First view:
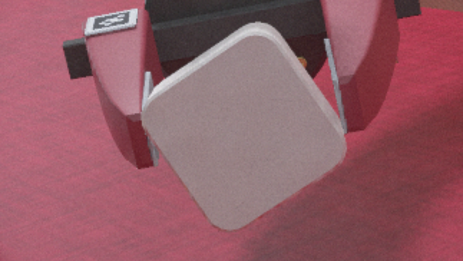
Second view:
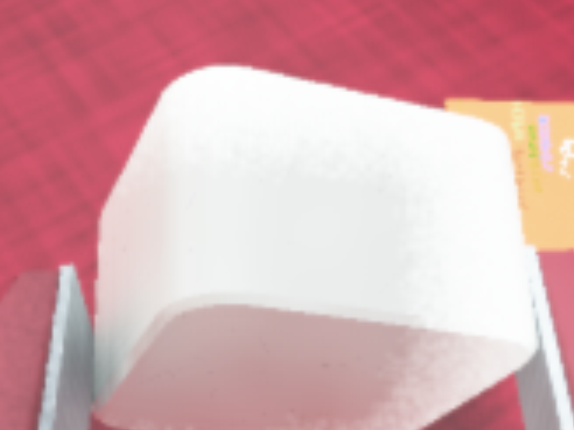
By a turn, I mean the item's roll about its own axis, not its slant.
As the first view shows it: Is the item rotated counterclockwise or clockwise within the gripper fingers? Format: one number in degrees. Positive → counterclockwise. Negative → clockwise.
24

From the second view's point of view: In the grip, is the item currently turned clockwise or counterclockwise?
clockwise
